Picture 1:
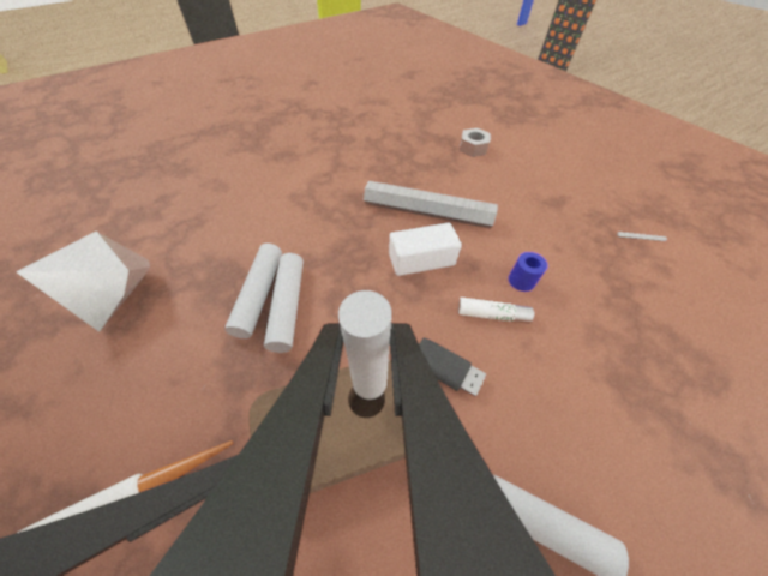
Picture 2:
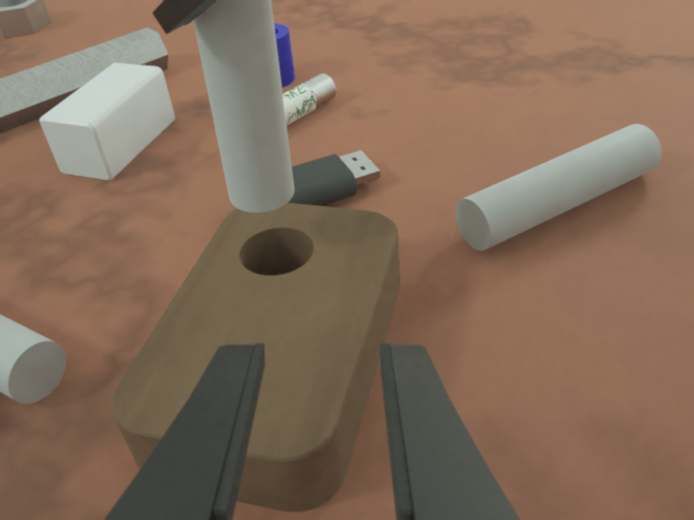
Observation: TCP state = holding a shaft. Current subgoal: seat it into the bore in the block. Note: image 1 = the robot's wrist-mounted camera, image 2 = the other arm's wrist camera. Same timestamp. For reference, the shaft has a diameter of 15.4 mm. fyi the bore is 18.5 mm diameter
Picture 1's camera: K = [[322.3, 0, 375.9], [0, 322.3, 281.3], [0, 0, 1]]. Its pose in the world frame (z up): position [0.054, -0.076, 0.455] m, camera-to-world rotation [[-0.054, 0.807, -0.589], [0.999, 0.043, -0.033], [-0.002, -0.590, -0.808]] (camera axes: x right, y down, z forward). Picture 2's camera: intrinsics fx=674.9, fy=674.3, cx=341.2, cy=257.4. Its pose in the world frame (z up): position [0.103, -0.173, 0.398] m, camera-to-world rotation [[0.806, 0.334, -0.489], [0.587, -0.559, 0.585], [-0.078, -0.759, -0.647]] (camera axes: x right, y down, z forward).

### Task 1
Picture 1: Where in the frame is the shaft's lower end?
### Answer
[369, 381]
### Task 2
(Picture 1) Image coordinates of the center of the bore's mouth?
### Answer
[366, 398]
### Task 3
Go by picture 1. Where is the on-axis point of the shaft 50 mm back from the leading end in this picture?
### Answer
[366, 335]
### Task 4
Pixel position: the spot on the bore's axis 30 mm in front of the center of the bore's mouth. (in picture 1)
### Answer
[364, 376]
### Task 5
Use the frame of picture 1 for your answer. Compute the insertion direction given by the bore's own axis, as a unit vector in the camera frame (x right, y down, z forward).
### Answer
[0.00, 0.59, 0.81]
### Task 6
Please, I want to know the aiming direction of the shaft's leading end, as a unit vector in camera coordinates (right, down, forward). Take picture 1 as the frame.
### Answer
[0.00, 0.57, 0.82]
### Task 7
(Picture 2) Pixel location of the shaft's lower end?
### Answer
[261, 192]
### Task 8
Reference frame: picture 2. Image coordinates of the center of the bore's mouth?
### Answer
[276, 250]
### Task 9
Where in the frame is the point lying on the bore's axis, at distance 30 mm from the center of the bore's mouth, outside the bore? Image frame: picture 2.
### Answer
[257, 145]
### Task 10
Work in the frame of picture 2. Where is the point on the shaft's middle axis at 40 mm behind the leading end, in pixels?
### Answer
[234, 27]
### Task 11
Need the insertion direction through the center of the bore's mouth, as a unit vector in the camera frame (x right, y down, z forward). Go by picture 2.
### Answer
[0.08, 0.76, 0.65]
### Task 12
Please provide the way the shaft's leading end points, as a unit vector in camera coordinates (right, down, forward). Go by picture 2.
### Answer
[0.05, 0.75, 0.66]
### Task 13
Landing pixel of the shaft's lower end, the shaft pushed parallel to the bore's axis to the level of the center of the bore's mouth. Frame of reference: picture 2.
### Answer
[271, 243]
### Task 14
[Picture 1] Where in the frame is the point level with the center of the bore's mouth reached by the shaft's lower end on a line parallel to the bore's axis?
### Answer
[370, 392]
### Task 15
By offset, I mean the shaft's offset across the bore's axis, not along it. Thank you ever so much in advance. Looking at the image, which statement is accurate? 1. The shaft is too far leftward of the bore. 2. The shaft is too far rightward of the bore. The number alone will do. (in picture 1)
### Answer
2
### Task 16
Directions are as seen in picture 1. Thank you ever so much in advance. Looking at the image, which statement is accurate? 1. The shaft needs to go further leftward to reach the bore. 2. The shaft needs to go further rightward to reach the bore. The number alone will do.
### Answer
1
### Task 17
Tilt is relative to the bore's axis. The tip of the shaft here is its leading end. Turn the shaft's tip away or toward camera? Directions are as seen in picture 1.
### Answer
toward
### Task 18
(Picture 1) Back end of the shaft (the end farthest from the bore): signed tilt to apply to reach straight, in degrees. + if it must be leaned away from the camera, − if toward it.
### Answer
2°
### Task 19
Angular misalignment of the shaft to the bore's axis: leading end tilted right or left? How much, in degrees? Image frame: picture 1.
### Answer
0°
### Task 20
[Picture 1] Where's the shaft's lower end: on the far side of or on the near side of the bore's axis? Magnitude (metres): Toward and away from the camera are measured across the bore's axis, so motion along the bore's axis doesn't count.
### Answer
far side, 0.003 m
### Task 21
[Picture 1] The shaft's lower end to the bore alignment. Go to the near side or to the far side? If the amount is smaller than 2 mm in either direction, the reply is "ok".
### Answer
near side
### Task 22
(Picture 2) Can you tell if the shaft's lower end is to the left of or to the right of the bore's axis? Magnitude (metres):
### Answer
left, 0.001 m
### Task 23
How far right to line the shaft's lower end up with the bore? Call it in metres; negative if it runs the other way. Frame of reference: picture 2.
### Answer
0.001
